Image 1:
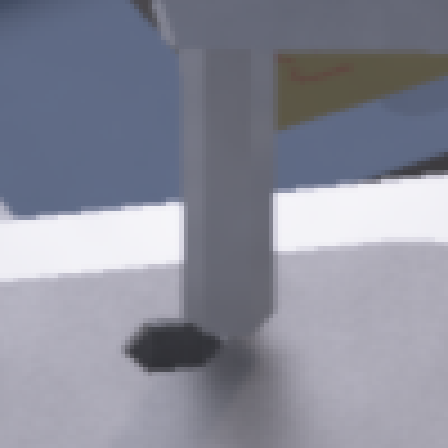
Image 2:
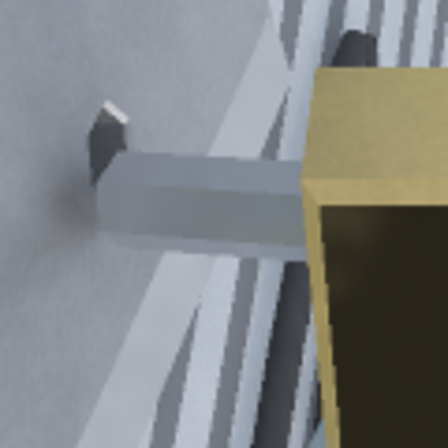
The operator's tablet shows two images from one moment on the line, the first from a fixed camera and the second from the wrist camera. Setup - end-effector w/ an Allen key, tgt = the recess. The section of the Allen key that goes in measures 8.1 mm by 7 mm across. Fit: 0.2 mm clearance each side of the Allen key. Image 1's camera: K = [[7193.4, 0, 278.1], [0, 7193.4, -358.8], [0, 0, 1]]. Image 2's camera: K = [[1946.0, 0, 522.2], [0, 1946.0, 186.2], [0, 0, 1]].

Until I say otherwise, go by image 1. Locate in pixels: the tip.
[229, 317]
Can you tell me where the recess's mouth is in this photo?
[174, 343]
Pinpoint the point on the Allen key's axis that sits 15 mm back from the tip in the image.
[228, 169]
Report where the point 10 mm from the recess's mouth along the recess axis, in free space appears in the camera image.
[161, 246]
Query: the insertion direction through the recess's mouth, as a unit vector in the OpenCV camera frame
[0.10, 0.88, 0.47]
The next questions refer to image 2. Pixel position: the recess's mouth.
[112, 156]
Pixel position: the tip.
[114, 199]
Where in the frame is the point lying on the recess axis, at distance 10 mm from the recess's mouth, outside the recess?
[224, 154]
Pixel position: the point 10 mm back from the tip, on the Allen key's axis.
[225, 206]
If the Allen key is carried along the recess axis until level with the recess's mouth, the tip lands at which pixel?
[94, 199]
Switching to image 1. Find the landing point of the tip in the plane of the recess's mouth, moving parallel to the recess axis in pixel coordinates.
[231, 335]
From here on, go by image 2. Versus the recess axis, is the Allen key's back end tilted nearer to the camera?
Yes
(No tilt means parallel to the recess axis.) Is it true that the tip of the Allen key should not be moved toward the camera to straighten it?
No
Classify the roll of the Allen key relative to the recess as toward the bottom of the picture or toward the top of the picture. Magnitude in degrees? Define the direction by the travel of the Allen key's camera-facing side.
2° up
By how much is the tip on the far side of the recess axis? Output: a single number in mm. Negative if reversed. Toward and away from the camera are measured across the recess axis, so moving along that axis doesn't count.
-3.5
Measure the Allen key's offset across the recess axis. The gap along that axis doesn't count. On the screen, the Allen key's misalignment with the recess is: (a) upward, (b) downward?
(b) downward
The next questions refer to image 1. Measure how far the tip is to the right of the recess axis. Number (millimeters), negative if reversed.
+5.0
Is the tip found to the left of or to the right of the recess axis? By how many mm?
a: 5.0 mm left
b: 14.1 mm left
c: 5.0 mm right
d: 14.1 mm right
c
